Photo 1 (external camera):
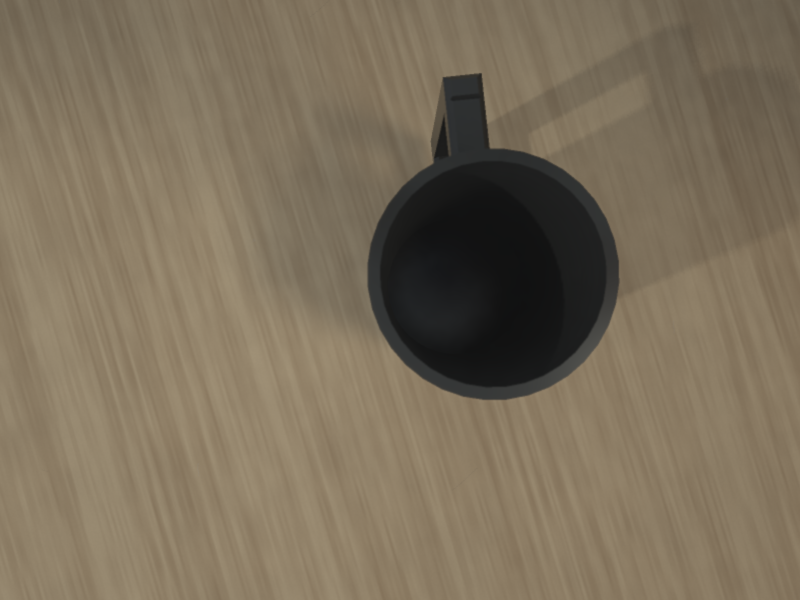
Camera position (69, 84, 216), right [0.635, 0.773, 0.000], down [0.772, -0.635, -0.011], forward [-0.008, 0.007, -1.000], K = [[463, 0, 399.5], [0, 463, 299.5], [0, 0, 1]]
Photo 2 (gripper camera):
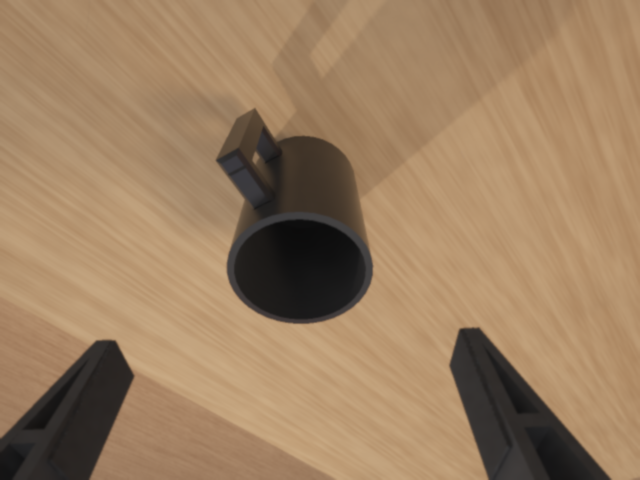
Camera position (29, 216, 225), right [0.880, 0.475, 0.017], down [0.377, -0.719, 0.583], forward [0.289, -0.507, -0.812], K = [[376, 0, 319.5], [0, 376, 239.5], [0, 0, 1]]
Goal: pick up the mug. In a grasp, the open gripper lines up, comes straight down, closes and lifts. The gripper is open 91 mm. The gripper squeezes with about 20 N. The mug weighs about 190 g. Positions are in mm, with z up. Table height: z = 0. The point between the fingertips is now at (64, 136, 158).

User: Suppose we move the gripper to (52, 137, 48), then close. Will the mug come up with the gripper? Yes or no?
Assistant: Yes

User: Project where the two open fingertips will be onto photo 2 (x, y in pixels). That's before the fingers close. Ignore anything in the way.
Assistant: (190, 166) and (369, 160)

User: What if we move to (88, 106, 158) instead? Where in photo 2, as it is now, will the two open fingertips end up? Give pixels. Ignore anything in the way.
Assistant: (179, 428) and (449, 419)

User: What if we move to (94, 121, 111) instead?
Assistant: (237, 306) and (451, 298)

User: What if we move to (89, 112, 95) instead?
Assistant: (225, 288) and (419, 281)
